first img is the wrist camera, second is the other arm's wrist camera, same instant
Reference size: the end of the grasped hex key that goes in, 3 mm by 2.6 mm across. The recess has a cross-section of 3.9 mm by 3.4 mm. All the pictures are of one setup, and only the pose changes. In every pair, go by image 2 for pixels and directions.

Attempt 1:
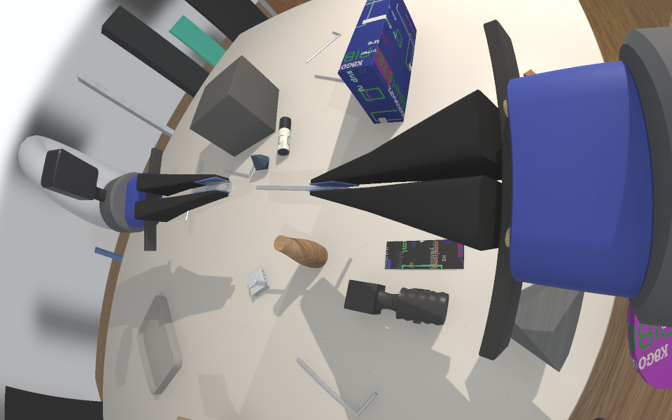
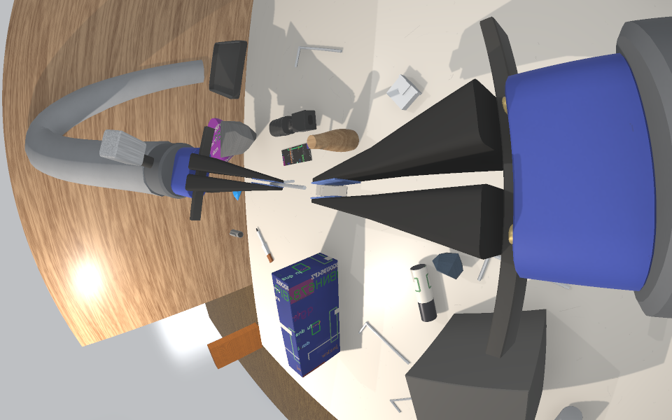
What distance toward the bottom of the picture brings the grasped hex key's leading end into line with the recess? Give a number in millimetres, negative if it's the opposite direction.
1
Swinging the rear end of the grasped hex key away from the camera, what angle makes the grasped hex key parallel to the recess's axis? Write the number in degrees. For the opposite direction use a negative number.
2.0
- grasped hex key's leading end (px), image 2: [304, 187]
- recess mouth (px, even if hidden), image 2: [321, 190]
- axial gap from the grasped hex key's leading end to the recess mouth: 27 mm

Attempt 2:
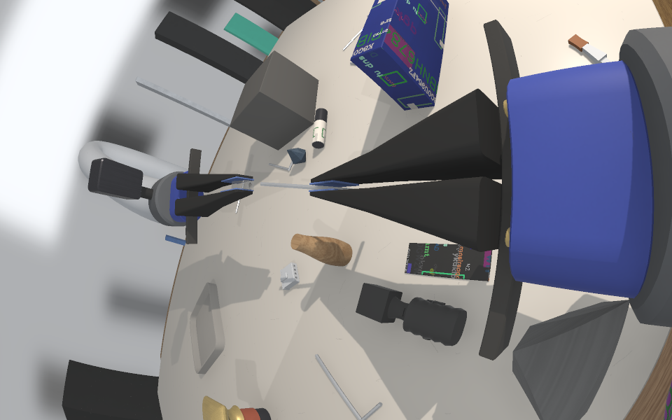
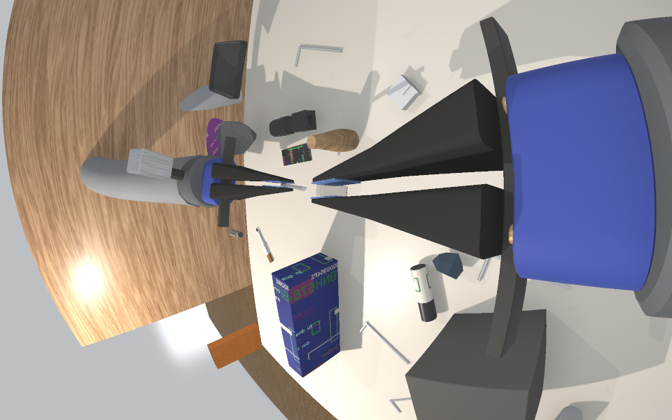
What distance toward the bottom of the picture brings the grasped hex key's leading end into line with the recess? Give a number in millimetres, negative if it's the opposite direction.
0
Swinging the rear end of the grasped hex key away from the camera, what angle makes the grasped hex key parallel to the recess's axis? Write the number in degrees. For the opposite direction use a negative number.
-8.6
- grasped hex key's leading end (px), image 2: [303, 189]
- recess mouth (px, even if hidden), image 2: [321, 190]
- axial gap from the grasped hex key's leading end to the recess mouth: 19 mm
